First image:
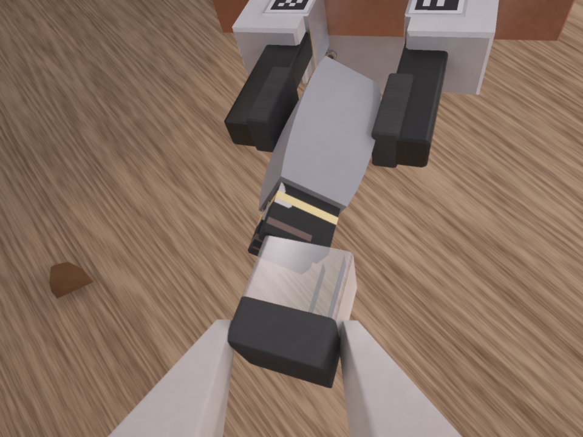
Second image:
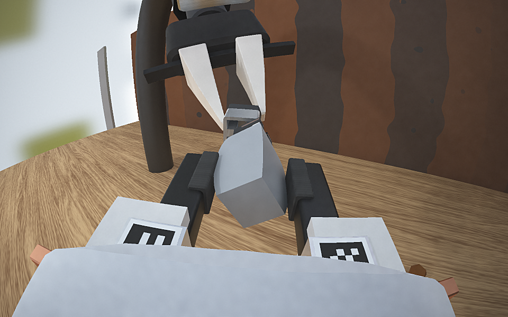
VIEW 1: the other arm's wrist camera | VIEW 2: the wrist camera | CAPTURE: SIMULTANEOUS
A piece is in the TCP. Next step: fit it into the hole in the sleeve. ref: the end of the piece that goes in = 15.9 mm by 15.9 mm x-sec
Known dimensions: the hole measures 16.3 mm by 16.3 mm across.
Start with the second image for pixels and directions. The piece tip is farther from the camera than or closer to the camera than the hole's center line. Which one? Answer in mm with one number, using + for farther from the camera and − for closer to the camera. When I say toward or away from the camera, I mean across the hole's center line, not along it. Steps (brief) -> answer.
The second image: tip at (253, 133), hole at (240, 133)
The first image: tip at (284, 254), hole at (313, 263)
Let g be the gap along the axis, d the offset away from the second image's camera, and s the offset to the right in the second image
s ≈ 7.1 mm
In the second image it looks -1.3 mm out along the axis: 0.44 g + 0.9 d - 0.06 s = -1.3
In the first image it looks -0.1 mm out along the axis: 0.92 g - 0.37 d - 0.13 s = -0.1
Solving: g = 0.4 mm, d = -1.2 mm
Final answer: -1.2
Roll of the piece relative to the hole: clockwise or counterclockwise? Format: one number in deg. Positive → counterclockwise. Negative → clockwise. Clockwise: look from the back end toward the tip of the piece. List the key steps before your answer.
Across its tip, its midline runs from (241, 139) to (264, 128)
Matched to the hole, that would run from (239, 133) to (266, 134)
So it's rolled about 31° counterclockwise
Final answer: +31
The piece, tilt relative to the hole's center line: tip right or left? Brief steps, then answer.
Tip at (253, 133)
50 mm back along its center line: (252, 191)
If it were straight, that would be at (248, 191)
The difference has a component of 3.8 px right
At about 2.62 px/mm, that's 3.8 / 2.62 = 1.5 mm
Its back end leans asin(1.5 / 50) = 2° that way, so its tip points left
Final answer: left
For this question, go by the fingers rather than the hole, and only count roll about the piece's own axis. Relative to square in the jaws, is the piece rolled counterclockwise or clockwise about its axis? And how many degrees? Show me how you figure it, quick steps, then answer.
Across its tip, its midline runs from (241, 139) to (264, 128)
Square in the fingers, that would run from (239, 133) to (266, 134)
So it's rolled about 31° counterclockwise
Final answer: counterclockwise, 31°
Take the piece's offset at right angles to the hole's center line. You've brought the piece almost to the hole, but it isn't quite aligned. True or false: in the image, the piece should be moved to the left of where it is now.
True
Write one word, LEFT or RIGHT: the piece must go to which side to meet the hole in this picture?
LEFT
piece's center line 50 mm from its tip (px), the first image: (331, 109)
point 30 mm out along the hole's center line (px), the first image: (343, 166)
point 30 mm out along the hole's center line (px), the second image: (235, 162)
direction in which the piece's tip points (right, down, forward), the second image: [0.00, -0.53, 0.85]
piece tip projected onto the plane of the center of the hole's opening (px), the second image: (253, 133)
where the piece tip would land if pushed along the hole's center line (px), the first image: (284, 256)
